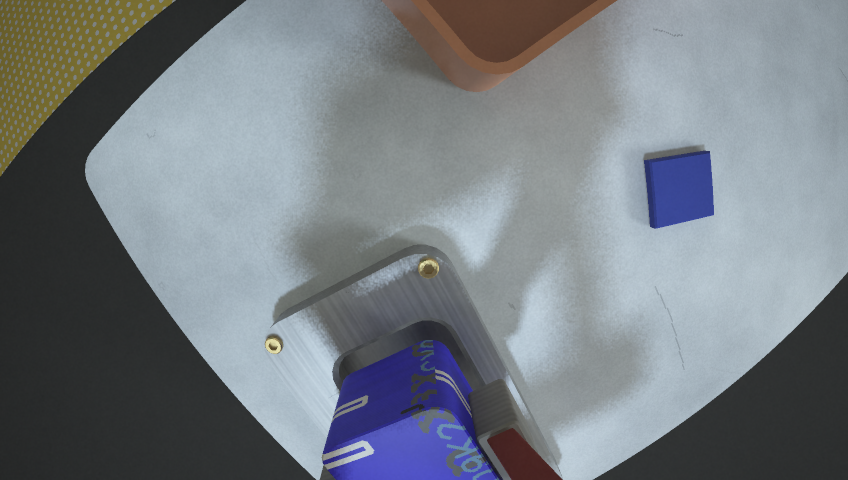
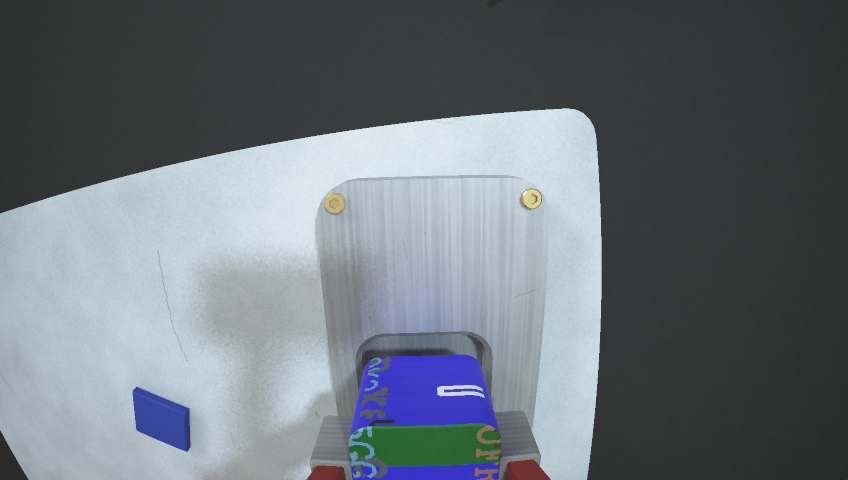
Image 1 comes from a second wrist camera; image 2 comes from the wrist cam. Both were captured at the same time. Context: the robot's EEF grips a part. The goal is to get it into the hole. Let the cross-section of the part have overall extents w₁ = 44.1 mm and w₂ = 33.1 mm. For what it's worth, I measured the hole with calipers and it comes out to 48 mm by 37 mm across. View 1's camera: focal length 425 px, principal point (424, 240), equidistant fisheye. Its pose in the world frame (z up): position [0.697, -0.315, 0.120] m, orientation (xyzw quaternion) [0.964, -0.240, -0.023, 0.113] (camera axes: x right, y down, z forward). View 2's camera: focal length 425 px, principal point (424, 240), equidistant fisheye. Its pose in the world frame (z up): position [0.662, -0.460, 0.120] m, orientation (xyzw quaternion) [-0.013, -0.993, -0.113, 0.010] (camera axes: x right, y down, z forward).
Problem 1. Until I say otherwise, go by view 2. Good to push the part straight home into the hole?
Yes. It's lined up and straight, so guide it straight in.
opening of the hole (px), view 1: (420, 401)
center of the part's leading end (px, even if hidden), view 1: (422, 414)
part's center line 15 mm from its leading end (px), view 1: (423, 446)
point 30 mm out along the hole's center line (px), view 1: (421, 468)
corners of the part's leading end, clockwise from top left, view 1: (336, 380), (438, 333), (501, 440), (409, 477)
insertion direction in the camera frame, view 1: [-0.01, -0.23, 0.97]
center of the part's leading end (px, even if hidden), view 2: (424, 419)
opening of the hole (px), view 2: (425, 406)
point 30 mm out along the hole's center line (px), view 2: (428, 472)
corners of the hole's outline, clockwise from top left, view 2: (359, 339), (488, 335), (481, 458), (372, 462)
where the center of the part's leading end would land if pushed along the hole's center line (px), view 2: (423, 406)
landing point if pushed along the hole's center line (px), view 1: (422, 401)
